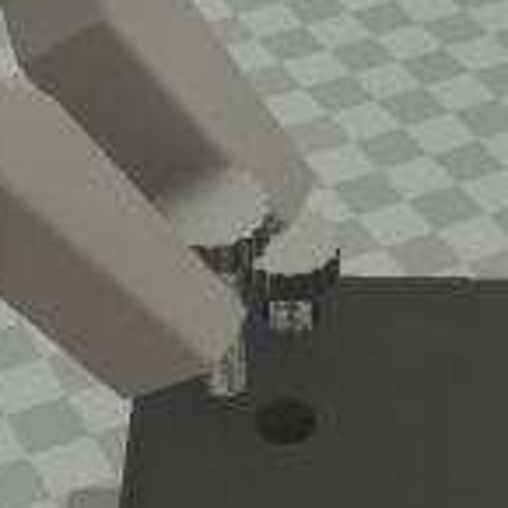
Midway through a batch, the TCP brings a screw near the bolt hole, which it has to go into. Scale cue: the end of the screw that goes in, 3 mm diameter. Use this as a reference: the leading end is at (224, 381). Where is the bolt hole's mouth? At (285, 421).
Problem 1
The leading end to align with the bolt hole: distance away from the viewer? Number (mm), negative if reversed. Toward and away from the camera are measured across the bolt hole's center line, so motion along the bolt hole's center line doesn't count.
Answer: -2.9

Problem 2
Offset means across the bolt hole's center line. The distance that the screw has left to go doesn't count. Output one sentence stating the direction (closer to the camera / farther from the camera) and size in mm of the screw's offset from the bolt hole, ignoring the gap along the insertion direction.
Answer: The screw is 2.9 mm farther from the camera.

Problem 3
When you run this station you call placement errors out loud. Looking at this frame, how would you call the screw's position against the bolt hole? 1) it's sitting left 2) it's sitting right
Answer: 1

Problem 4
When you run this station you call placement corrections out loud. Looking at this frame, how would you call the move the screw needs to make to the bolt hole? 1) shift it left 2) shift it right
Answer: 2

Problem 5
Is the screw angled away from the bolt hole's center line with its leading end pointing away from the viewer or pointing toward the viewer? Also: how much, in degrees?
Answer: 4° away

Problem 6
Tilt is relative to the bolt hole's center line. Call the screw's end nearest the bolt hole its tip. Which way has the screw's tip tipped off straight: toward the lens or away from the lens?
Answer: Away from the lens, by 4°.
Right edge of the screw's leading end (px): (246, 380)
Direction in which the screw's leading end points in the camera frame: [-0.01, 0.53, 0.85]
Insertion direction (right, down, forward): [-0.01, 0.59, 0.81]
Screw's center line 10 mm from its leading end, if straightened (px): (216, 271)
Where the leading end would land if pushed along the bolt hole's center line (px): (225, 393)
